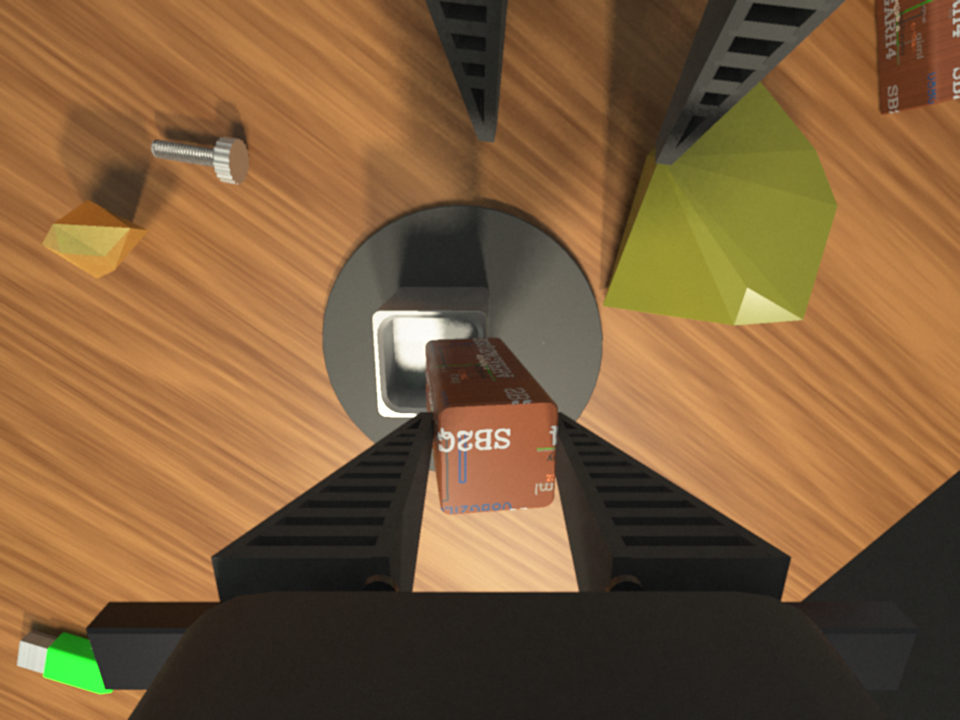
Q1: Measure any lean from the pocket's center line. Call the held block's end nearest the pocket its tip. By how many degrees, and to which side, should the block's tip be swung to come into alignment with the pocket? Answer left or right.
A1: 9 degrees, right

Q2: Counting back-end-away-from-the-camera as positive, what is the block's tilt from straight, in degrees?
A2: -6 degrees

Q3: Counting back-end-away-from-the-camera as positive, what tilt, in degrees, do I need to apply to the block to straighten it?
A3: 6 degrees

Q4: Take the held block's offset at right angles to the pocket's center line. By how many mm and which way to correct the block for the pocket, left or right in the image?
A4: 14 mm left

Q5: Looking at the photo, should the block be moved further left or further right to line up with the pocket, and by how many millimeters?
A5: Further left, 14 mm

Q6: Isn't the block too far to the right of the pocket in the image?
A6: Yes
